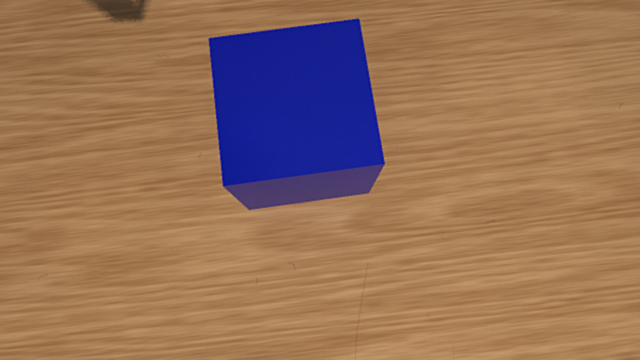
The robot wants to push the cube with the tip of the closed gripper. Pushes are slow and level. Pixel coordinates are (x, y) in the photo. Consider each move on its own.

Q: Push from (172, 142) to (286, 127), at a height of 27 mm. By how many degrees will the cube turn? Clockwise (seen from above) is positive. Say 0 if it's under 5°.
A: 0

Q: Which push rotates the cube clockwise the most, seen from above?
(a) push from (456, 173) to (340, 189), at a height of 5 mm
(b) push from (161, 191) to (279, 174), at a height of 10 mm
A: (a)

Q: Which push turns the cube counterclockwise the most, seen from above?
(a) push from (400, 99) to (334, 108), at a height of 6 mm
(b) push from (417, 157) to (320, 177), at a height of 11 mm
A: (a)

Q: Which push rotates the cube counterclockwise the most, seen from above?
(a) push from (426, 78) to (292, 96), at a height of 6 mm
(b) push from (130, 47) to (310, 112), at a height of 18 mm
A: (a)
